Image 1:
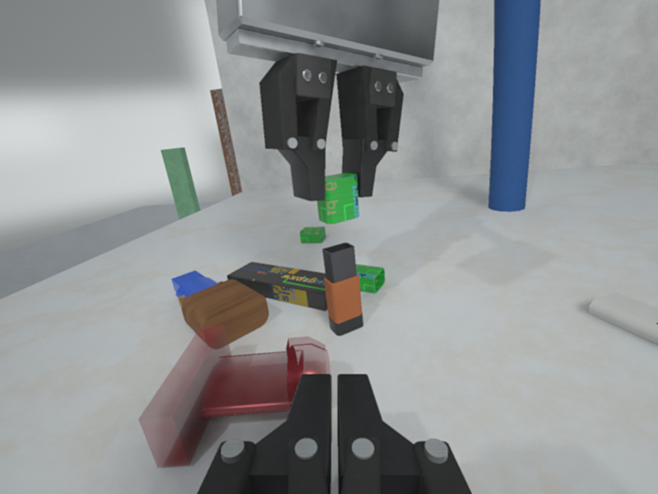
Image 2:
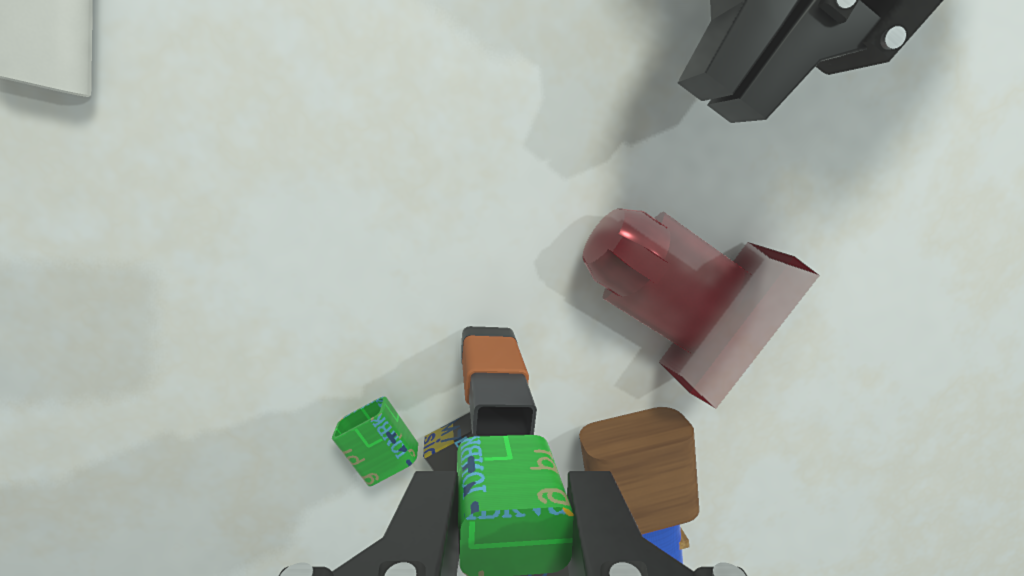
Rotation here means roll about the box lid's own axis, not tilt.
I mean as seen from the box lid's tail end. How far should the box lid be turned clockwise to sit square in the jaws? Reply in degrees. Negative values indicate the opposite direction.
-3.3
